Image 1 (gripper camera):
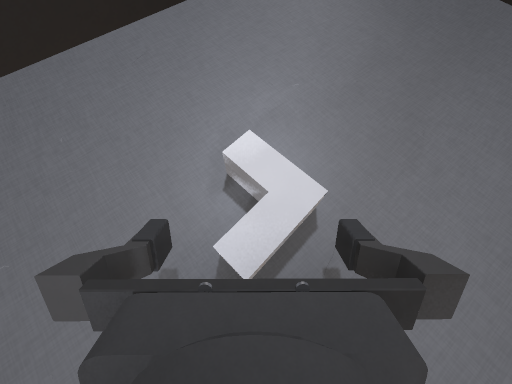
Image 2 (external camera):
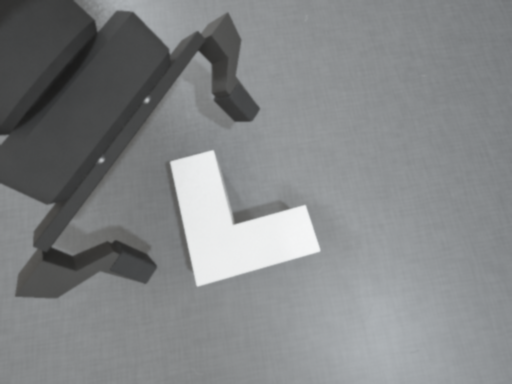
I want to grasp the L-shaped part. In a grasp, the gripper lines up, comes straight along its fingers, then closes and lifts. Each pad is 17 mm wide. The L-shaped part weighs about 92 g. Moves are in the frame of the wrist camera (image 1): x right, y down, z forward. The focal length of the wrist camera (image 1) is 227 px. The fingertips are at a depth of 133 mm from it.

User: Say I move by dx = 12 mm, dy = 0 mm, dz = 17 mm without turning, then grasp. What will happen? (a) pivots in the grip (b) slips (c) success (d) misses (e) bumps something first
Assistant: c
